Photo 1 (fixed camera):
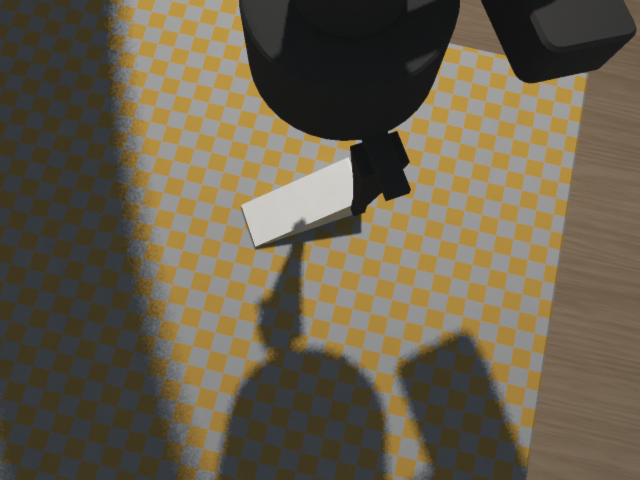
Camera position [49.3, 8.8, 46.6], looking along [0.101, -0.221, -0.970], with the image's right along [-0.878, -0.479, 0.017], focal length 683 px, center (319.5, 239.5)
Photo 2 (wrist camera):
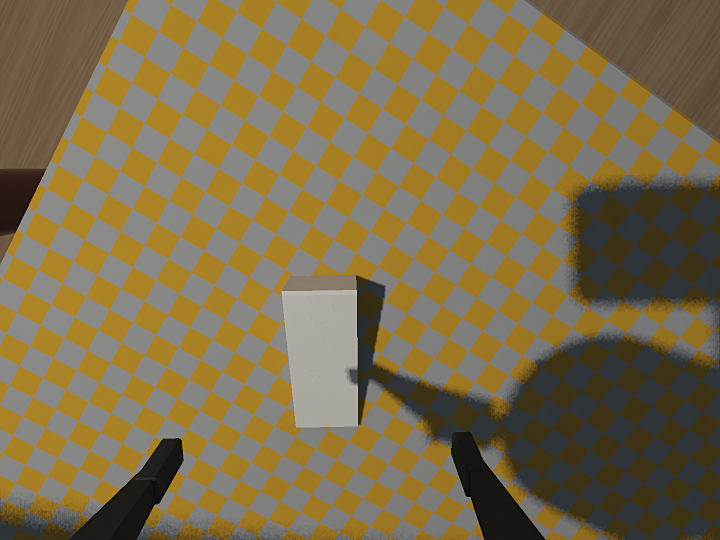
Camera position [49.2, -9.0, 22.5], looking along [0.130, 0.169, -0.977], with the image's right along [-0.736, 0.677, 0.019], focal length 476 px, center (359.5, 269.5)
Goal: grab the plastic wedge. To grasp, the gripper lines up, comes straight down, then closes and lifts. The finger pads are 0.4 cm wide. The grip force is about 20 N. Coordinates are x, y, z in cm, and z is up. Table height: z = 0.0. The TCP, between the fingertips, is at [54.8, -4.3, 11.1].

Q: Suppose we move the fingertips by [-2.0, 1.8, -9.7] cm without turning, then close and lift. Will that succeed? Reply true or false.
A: false

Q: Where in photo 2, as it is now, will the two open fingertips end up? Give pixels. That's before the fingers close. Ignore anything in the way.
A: [313, 326] and [465, 323]

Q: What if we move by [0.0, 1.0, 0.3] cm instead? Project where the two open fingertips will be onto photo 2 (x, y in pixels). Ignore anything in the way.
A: [207, 480] and [477, 474]

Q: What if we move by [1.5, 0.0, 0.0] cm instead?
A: [145, 483] and [409, 477]
